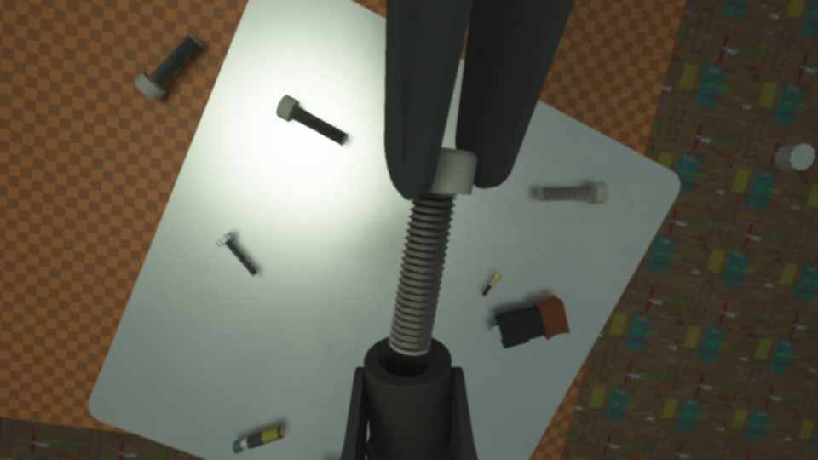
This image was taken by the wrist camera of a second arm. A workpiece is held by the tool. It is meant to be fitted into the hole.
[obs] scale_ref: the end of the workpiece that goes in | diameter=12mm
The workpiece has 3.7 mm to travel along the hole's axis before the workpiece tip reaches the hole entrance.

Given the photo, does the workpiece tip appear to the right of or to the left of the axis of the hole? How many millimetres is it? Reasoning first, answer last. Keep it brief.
Tip at (408, 345), hole at (407, 357)
Gap along the axis ≈ 3.7 mm
Pushed straight in, it lands at (409, 357)
Its miss has a component of 1.8 px to the right
Scale that way ≈ 3.56 px/mm
Offset = 1.8 / 3.56 = 0.5 mm
Answer: Right, 0.5 mm

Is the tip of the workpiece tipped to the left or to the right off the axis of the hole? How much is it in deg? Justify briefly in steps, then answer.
Tip at (408, 345)
50 mm back along its center line: (439, 166)
If it were straight, that would be at (401, 166)
The difference has a component of 39.3 px to the right
At about 4.03 px/mm, that's 39.3 / 4.03 = 9.8 mm
Its tail end leans asin(9.8 / 50) = 11° that way, so its tip points to the left
Answer: Left, 11°

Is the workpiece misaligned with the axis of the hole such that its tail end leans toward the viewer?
No
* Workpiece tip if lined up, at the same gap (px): (407, 346)
